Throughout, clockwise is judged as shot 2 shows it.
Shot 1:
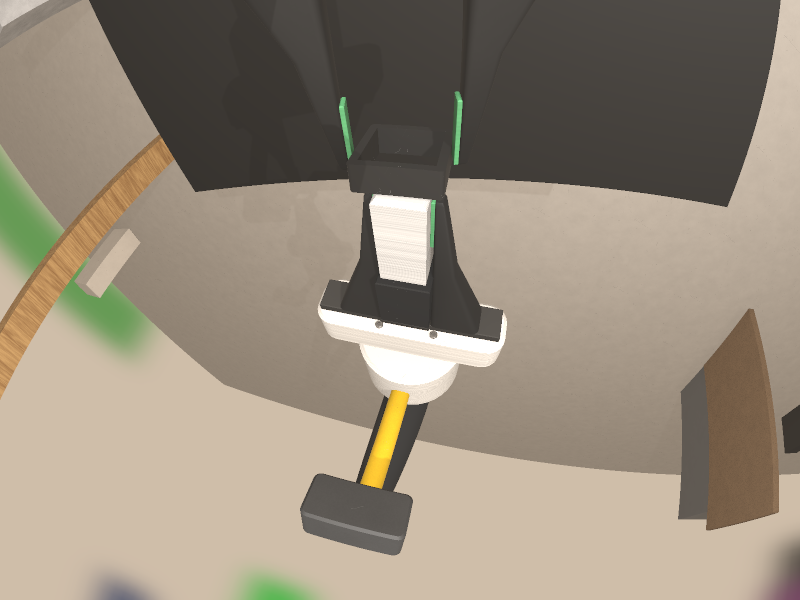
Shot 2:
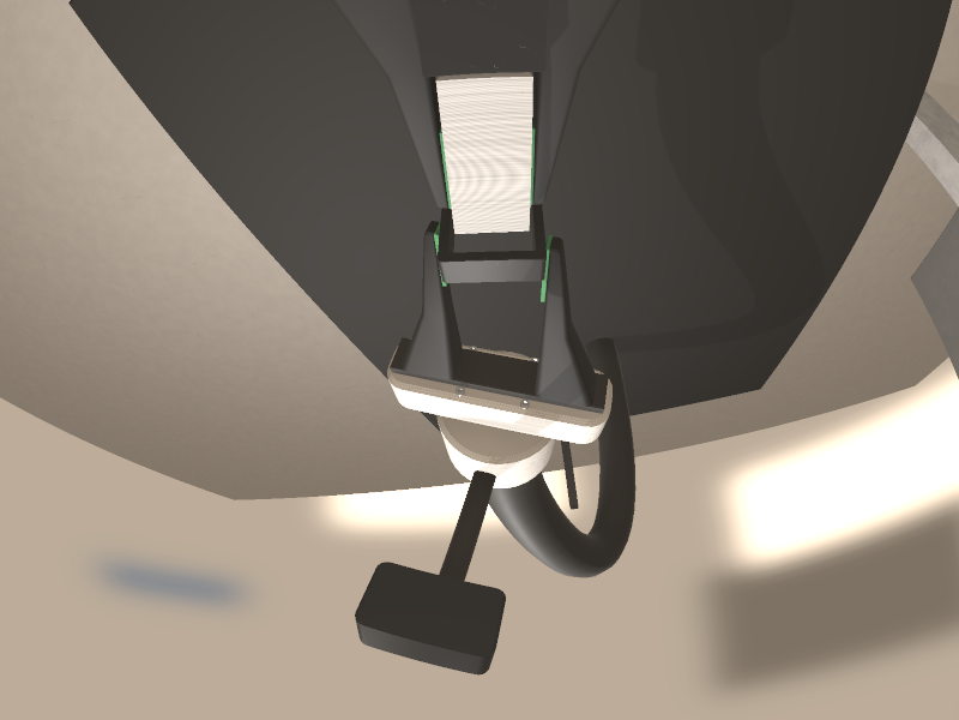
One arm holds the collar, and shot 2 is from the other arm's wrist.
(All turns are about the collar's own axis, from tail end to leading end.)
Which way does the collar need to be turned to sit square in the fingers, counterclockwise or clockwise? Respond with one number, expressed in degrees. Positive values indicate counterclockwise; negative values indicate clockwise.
-13
